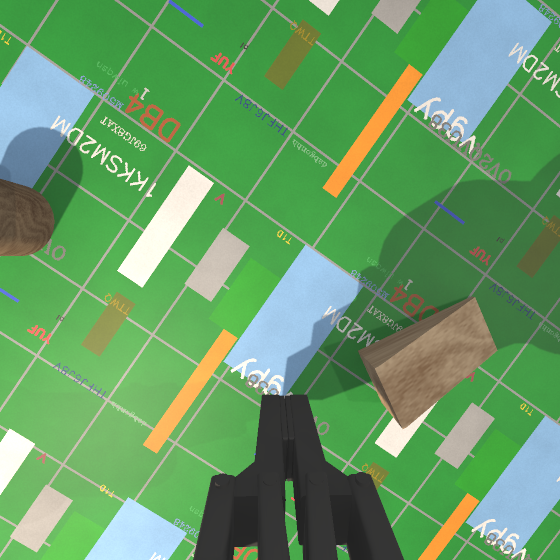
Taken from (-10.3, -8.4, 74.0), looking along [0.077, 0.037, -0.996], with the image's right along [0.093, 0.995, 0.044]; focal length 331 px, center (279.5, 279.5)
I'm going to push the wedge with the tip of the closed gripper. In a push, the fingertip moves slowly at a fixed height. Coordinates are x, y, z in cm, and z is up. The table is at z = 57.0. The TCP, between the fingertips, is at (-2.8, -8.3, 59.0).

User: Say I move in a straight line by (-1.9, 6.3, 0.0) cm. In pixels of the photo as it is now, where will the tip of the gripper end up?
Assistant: (412, 361)

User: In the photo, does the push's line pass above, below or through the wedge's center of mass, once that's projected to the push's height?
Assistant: Above it

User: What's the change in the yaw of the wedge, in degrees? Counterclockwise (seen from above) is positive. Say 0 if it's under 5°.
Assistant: -27

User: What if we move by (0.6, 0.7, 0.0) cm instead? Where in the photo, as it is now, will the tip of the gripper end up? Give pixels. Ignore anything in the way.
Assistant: (299, 423)

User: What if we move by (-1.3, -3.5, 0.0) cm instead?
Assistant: (206, 395)

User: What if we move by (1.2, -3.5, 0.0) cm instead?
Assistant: (212, 446)

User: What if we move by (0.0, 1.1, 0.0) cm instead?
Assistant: (308, 411)

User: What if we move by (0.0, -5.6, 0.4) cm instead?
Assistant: (161, 431)
